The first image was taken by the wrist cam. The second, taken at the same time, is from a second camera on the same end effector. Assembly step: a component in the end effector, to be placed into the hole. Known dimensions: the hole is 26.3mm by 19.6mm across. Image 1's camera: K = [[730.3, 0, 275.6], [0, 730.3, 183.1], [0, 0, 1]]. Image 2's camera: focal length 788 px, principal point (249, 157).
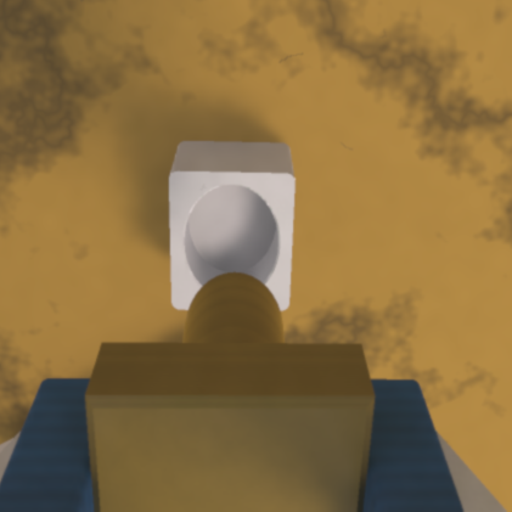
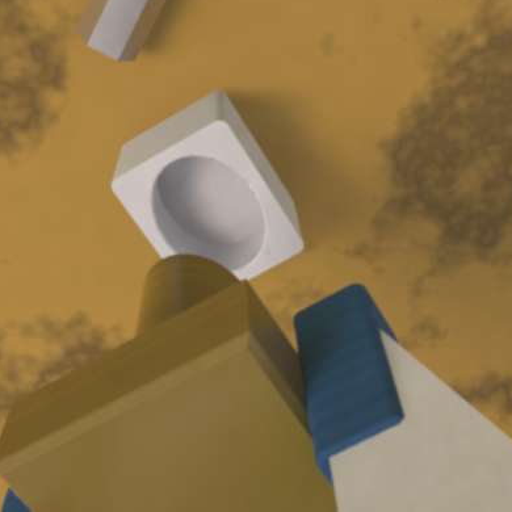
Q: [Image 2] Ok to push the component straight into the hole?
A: Yes. It's lined up and straight, so guide it straight in.
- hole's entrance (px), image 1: (231, 243)
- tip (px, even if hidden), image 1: (234, 331)
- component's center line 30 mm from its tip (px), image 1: (231, 461)
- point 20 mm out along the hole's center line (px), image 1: (228, 293)
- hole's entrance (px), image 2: (209, 216)
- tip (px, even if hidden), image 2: (202, 313)
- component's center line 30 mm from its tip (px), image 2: (199, 453)
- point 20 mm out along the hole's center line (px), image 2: (209, 268)
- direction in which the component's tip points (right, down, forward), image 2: [-0.04, -0.37, 0.93]
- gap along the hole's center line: 32.4 mm
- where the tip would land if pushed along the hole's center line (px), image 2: (204, 219)
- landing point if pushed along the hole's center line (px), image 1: (237, 243)

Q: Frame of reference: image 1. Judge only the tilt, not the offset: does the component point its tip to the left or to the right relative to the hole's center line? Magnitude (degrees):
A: left, 0.4°
